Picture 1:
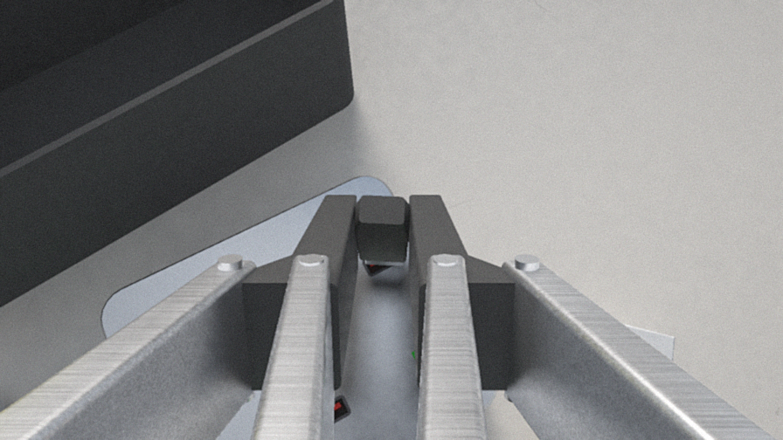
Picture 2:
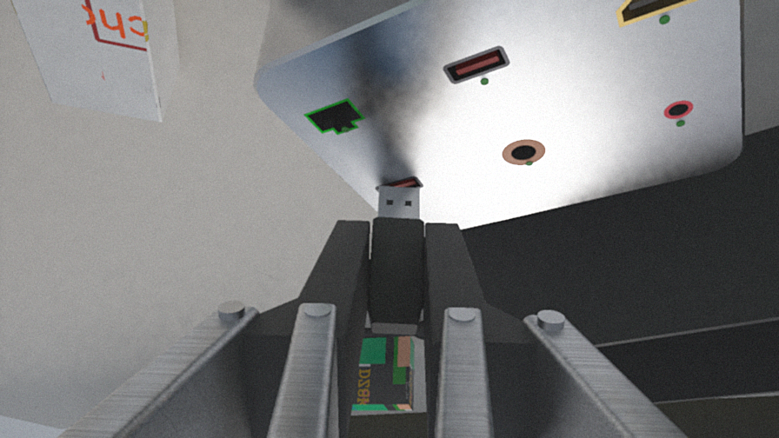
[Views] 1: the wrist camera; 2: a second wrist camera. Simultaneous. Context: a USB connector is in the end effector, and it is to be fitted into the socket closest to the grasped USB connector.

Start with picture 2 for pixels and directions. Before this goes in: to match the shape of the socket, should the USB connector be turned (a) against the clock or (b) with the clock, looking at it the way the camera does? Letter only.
a

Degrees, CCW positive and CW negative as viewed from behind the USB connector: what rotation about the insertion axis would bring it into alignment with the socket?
31°

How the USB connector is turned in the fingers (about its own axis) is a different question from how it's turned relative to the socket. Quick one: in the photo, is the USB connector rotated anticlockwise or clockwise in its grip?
It's rotated clockwise in its grip.

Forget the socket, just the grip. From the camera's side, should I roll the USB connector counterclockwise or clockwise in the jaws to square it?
counterclockwise

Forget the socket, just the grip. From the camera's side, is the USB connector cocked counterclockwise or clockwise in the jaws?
clockwise
